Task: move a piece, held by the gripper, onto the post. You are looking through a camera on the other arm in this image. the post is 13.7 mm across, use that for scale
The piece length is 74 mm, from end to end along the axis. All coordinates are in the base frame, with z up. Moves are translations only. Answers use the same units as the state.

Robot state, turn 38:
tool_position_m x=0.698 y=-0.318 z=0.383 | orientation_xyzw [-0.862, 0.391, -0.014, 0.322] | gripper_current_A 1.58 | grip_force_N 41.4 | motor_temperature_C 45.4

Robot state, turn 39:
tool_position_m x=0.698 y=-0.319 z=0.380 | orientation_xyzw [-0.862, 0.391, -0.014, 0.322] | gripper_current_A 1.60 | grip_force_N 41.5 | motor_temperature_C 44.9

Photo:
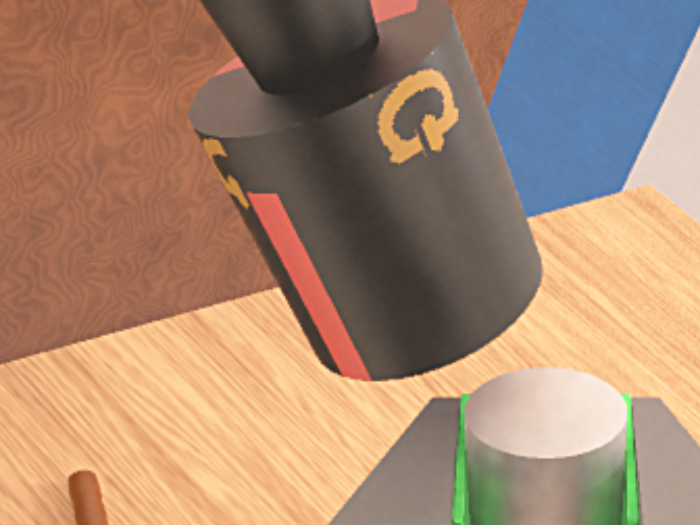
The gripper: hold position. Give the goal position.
x=0.698 y=-0.319 z=0.380
